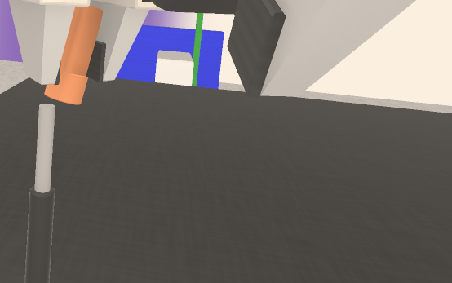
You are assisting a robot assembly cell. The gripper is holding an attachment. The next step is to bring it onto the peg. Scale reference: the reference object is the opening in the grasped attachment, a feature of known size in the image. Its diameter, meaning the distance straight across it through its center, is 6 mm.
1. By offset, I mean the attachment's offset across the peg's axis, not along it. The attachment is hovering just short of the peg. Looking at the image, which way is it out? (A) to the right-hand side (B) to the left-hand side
A

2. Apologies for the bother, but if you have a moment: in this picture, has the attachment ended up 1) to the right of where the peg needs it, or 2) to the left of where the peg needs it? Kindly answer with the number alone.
1

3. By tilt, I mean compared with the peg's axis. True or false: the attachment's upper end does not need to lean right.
true

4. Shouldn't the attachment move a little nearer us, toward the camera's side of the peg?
Yes

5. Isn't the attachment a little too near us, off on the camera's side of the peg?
No

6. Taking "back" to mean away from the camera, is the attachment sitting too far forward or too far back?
too far back

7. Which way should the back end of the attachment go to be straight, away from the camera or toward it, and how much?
Toward the camera, 6.8 degrees.

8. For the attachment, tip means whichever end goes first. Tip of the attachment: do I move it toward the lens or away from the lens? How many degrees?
Away from the lens, 6.8°
